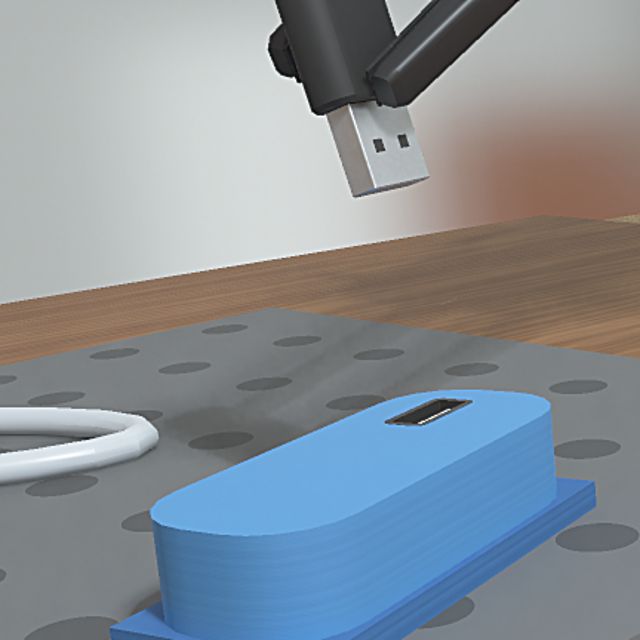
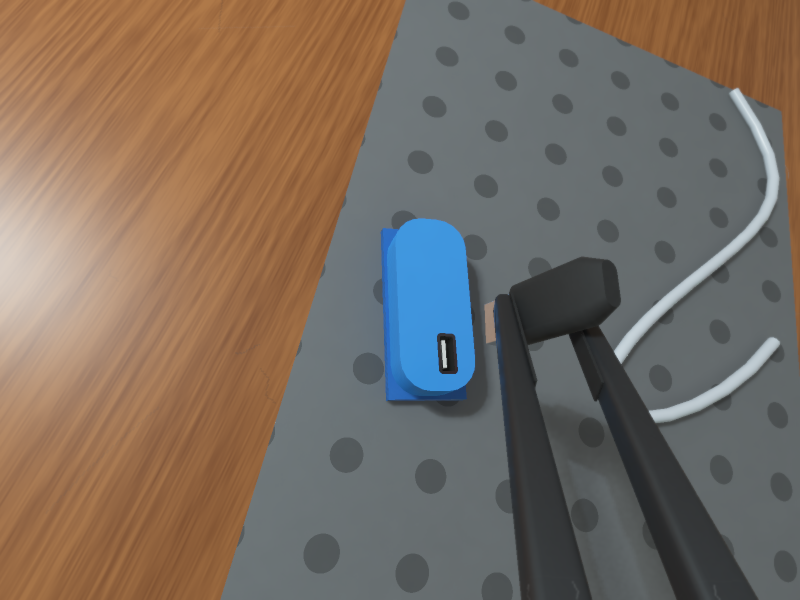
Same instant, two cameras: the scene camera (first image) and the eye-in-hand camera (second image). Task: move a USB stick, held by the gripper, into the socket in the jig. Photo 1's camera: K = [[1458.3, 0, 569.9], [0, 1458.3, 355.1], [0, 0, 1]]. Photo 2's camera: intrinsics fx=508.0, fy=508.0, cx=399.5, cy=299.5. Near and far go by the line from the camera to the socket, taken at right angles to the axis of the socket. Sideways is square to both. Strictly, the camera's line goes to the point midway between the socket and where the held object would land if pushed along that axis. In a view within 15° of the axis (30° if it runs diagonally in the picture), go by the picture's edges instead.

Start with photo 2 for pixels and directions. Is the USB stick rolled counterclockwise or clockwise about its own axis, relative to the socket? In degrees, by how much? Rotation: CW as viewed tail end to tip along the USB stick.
Clockwise, 4 deg

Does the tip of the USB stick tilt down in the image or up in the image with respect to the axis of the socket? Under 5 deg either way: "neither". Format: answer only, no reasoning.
Up

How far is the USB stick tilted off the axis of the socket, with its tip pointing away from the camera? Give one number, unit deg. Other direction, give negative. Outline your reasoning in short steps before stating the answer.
If it were straight, the USB stick would be seen about 30° from end-on
It's seen about 44° from end-on
Its tail end leans 44 - 30 = 14° farther from the camera, so its tip points closer to the camera
Answer: -14

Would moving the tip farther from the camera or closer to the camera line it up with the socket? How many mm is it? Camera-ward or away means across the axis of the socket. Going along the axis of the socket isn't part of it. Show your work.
Photo 2: tip at (490, 325), socket at (447, 353)
Photo 1: tip at (392, 188), socket at (429, 411)
Let g be the gap along the axis, d the offset away from photo 2's camera, and s the offset downward in photo 2
s ≈ -0.7 mm
In photo 2 it looks 15.1 mm out along the axis: 0.41 g + 0.91 d = 15.1
In photo 1 it looks 30.9 mm out along the axis: 0.97 g + 0.02 d + 0.25 s = 30.9
Solving: g = 32.0 mm, d = 2.2 mm
Answer: Closer, 2.2 mm

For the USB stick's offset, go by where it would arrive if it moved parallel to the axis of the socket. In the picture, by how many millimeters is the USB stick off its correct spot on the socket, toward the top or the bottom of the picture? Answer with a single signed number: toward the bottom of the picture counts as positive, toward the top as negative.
-0.7 mm

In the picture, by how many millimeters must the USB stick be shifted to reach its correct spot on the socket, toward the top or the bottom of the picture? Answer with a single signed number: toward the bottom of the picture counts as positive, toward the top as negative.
+0.7 mm
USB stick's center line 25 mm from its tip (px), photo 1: (334, 11)
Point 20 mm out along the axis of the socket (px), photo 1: (417, 272)
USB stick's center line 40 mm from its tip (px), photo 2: (607, 284)
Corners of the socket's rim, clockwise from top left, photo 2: (439, 336), (452, 336), (455, 371), (442, 370)
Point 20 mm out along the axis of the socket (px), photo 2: (469, 340)
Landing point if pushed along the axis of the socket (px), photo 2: (451, 348)
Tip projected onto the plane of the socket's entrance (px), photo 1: (413, 414)

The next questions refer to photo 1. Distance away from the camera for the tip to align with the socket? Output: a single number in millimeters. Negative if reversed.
0.5

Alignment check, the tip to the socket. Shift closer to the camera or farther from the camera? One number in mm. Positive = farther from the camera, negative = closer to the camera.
0.5

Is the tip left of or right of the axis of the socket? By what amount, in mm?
Left, 2.3 mm

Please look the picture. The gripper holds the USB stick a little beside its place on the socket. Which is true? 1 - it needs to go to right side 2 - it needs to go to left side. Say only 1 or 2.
1
